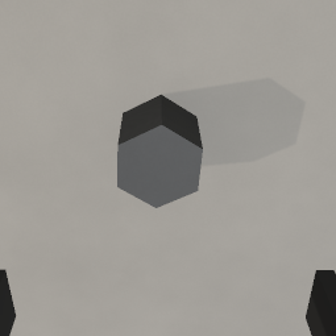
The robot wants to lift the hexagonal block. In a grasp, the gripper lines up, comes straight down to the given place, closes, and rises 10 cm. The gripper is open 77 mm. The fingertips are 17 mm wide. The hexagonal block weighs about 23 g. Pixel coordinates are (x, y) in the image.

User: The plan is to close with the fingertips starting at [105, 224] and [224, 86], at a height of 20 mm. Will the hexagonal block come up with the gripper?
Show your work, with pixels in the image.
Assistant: Way in: clear.
The fingers overlap it by 10 mm from their tips.
Width at the pads: 31 mm
Once gripped, the pads press on it head-on.
Weight: about 23 g
Center of mass: [158, 150], 2 mm horizontally from the middle of where it's gripped
The pads can hold that.
Answer: Yes
